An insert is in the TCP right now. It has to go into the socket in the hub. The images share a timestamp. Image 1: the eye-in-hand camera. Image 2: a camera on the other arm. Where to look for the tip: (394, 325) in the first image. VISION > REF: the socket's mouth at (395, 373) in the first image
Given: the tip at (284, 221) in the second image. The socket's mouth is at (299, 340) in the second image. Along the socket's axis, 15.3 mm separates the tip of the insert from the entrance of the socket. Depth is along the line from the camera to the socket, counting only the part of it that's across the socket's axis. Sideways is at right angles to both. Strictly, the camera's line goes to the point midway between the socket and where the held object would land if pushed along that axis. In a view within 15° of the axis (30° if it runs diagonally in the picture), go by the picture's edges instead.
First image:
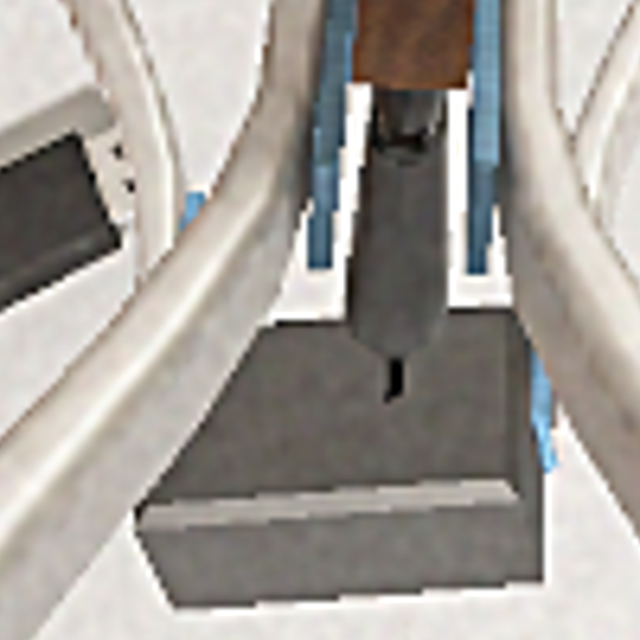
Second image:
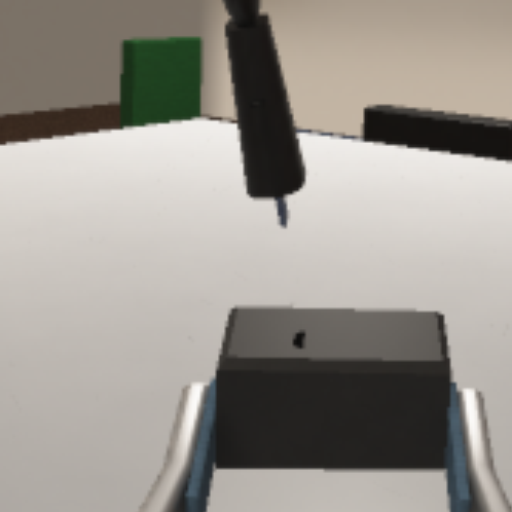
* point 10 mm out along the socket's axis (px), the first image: (375, 310)
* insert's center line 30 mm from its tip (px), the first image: (409, 95)
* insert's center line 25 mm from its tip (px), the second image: (251, 44)
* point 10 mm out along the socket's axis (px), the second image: (301, 272)
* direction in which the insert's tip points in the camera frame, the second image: [0.12, 0.94, 0.31]
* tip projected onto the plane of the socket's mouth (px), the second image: (281, 324)
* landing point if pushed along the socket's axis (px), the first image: (424, 423)
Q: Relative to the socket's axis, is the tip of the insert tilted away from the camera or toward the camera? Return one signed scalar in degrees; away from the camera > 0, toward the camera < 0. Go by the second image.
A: 0
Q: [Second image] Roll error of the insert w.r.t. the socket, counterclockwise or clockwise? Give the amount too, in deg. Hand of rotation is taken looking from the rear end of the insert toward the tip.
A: Can't tell exactly from this view: somewhere between 11 degrees clockwise and 19 degrees counterclockwise. I'd look again from closer, or from another side.
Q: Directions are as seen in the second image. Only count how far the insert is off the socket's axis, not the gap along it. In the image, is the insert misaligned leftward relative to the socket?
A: Yes
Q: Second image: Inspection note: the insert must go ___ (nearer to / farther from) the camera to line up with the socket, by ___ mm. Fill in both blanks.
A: Nearer to, 4 mm
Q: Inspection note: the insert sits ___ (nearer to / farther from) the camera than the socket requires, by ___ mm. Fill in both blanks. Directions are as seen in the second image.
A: Farther from, 4 mm
